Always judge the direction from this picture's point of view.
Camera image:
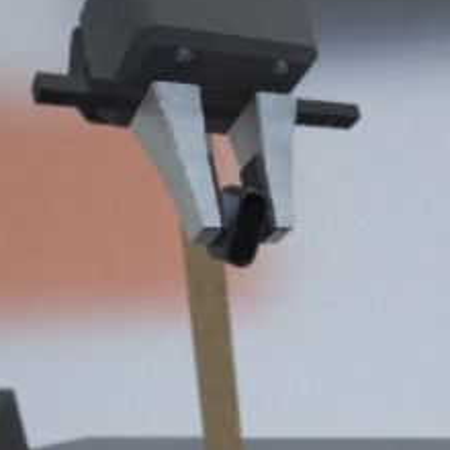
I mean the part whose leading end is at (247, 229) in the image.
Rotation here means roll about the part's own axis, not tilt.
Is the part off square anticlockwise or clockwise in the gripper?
Clockwise
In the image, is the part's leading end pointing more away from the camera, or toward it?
Toward
